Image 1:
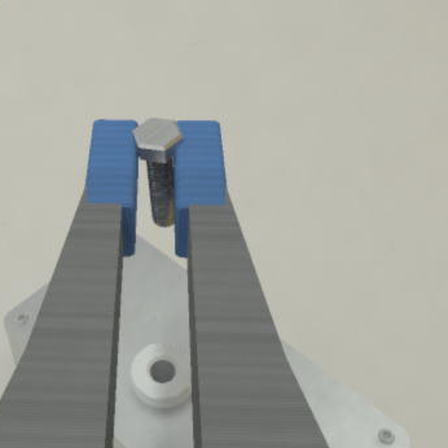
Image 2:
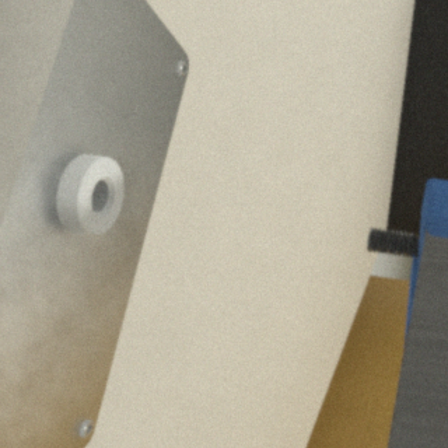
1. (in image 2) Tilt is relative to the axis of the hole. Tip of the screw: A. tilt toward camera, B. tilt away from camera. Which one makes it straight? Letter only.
A

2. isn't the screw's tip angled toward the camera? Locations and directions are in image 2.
no

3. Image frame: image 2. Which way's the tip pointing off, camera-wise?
Away from the camera.

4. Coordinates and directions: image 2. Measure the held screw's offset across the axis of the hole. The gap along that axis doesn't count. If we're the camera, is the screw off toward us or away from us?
away from us

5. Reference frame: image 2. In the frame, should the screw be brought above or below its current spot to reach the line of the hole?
Above
